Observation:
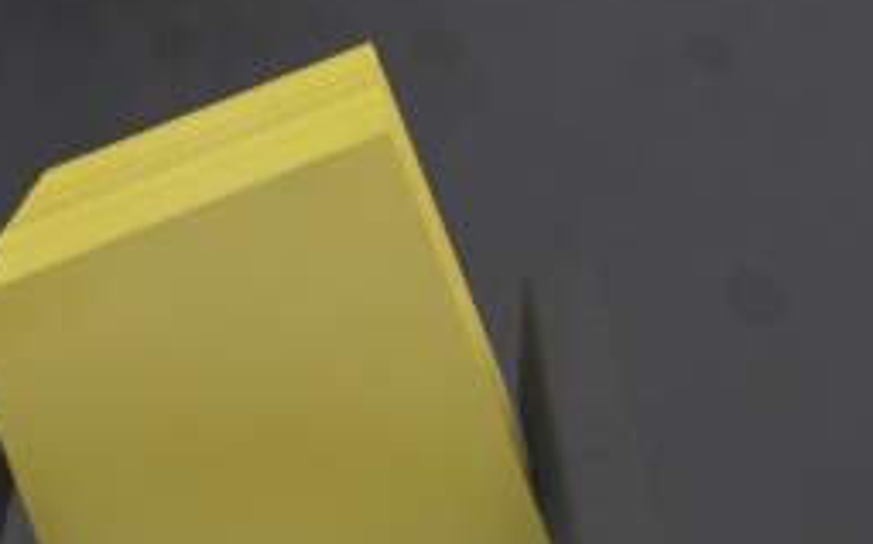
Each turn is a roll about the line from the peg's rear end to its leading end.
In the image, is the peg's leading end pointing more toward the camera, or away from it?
away

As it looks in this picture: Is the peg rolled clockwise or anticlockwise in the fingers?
anticlockwise

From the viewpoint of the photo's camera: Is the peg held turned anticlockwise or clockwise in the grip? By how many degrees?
anticlockwise, 21°
